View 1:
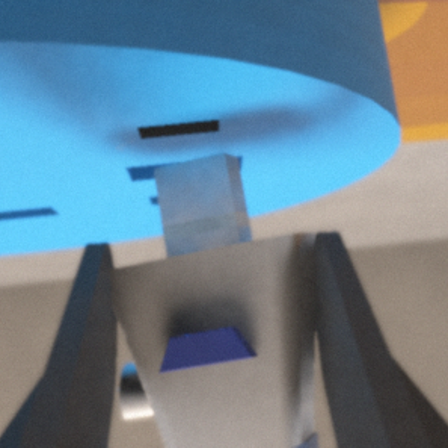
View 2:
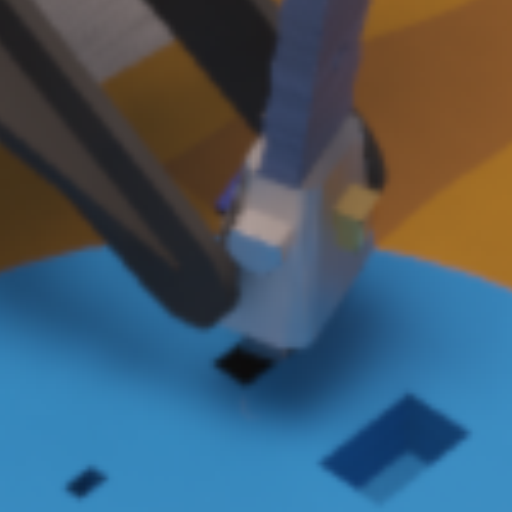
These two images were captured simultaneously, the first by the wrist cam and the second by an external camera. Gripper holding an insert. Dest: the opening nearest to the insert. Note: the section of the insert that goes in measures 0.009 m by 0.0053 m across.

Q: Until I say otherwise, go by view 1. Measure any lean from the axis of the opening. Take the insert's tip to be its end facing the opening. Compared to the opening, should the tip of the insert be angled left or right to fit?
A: Right.
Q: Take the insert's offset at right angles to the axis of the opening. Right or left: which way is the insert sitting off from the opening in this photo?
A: right
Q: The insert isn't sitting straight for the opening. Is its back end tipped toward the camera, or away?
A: Away
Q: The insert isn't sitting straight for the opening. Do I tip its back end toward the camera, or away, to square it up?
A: Toward
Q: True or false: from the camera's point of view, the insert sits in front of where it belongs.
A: False
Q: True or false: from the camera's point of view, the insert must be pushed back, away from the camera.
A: False
